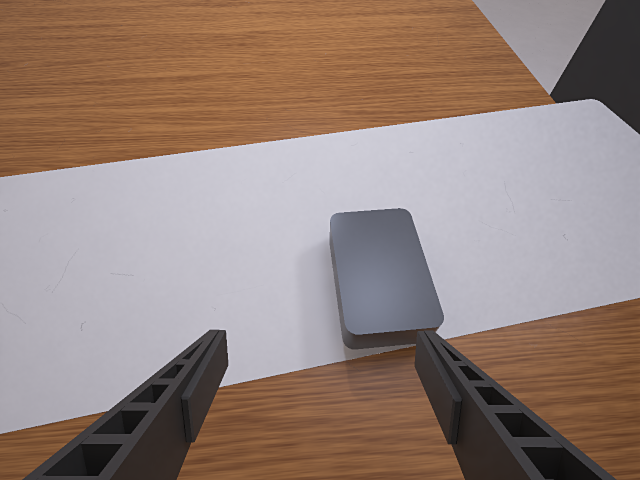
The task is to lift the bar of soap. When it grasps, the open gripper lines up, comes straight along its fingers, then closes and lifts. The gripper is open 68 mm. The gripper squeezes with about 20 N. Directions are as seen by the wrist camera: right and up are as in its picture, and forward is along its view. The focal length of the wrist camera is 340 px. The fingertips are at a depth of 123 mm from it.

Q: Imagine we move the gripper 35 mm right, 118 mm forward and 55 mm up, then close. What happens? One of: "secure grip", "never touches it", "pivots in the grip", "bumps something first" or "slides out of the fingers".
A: secure grip

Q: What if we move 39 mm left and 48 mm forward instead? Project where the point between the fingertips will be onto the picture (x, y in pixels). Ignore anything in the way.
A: (243, 317)

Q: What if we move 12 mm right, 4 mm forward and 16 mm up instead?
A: (352, 302)

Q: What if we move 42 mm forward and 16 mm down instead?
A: (321, 352)

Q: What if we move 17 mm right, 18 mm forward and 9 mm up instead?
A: (361, 312)

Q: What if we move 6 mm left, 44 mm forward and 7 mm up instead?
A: (309, 305)

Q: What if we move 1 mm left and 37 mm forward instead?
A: (319, 323)

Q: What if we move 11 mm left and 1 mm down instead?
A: (290, 350)
